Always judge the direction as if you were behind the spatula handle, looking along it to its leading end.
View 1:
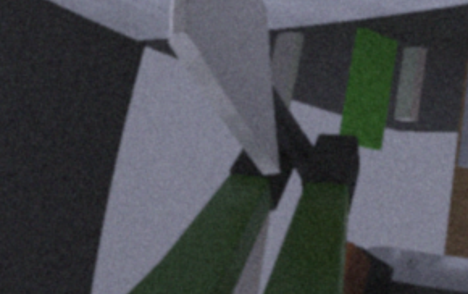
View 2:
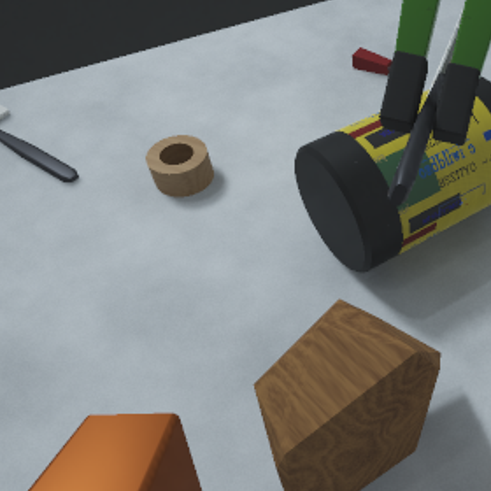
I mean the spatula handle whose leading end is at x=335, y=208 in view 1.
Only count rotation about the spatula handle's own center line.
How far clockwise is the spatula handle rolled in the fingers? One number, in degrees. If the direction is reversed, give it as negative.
-13
